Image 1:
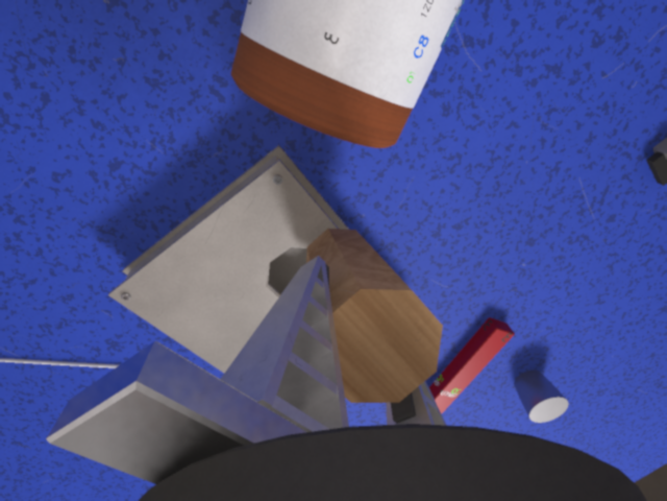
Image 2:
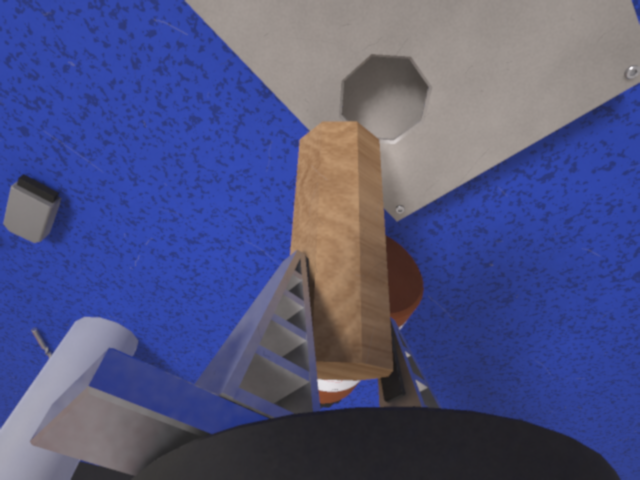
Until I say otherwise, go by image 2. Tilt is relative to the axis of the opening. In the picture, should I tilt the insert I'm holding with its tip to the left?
No
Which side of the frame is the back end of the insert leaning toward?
Right
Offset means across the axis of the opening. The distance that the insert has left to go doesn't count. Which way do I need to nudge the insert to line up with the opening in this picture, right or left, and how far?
Right, 16.4 mm
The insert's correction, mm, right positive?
16.4 mm
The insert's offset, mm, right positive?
-16.4 mm
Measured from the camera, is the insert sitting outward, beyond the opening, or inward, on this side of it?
Outward
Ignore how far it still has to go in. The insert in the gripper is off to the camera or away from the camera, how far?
Away from the camera, 14.8 mm.
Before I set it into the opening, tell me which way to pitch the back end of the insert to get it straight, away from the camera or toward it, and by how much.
Toward the camera by 18.6°
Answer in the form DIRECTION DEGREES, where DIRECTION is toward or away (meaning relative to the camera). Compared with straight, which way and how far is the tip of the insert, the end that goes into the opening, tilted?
toward 18.6
